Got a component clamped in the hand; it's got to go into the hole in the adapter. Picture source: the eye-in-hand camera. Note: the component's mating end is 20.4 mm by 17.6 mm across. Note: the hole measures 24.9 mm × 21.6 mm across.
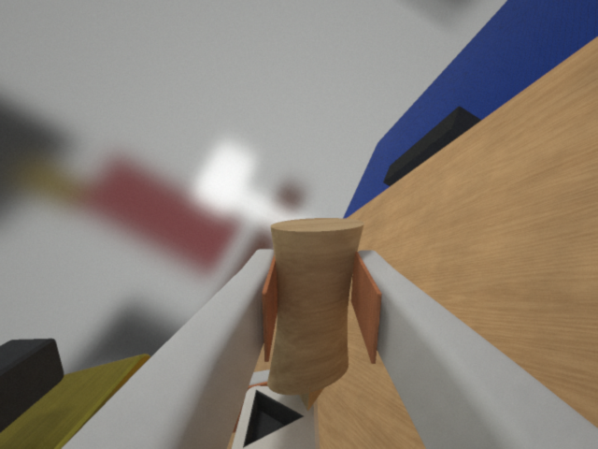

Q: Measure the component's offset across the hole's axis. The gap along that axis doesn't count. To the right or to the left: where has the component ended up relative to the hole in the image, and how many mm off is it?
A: To the right, 18.3 mm
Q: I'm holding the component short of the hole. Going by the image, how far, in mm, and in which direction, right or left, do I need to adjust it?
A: 18.3 mm, left
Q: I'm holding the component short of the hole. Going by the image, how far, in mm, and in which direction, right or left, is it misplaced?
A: 18.3 mm, right
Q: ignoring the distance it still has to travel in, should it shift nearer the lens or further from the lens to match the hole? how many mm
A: nearer the lens, 11.2 mm
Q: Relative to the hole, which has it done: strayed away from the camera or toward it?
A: away
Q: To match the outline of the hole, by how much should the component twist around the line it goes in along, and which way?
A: Clockwise, 26.6°.
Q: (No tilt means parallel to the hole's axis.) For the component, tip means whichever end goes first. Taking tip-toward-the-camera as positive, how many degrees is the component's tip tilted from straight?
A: -2.8 degrees
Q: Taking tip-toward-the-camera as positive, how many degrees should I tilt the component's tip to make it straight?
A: 2.8 degrees
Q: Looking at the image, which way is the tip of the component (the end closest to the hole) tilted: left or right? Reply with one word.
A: left
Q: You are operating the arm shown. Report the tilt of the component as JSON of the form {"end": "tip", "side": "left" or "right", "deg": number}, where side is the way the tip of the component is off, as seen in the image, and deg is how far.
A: {"end": "tip", "side": "left", "deg": 2.4}
